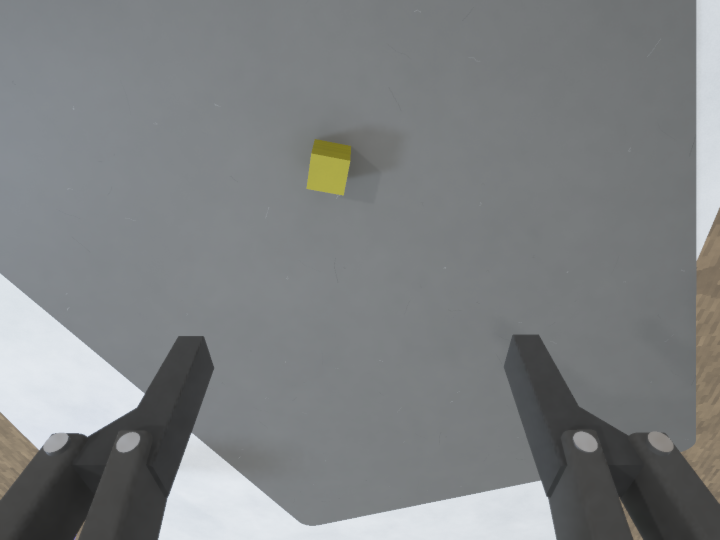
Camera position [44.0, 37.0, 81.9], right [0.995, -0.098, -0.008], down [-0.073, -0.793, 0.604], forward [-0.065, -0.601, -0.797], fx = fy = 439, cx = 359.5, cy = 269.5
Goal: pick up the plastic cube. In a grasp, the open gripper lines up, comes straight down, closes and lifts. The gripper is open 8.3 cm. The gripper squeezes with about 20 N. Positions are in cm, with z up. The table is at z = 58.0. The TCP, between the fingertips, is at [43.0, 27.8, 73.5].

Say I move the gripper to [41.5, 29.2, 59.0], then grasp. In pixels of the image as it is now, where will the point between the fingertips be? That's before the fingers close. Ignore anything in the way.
[331, 127]

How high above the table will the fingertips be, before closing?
1.0 cm

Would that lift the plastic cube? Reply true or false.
false
